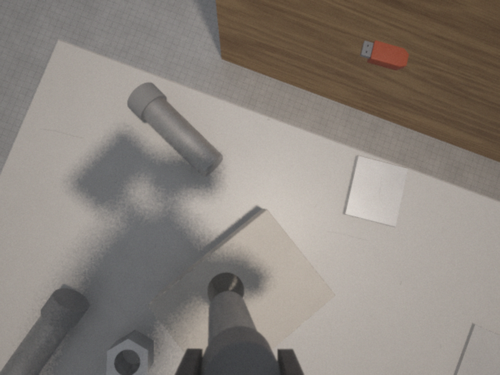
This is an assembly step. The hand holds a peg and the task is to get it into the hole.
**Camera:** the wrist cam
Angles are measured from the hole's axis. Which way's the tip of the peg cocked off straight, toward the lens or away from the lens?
Away
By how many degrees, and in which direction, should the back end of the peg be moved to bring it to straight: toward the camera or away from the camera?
4°, away from the camera
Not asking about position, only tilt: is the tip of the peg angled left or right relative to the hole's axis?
left
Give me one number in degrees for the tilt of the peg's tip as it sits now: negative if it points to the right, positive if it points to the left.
+5°
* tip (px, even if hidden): (227, 309)
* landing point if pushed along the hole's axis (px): (228, 297)
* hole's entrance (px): (225, 291)
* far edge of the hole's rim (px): (223, 309)
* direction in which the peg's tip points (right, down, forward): [-0.14, 0.12, 0.98]
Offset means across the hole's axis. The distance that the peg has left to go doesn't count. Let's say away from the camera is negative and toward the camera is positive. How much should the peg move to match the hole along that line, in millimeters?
+4.4 mm
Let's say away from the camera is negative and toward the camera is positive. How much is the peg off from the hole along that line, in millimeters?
-4.4 mm
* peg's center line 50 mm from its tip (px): (233, 341)
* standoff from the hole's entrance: 25.1 mm
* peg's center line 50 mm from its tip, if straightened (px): (224, 347)
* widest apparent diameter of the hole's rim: 38 px
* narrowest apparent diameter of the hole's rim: 37 px
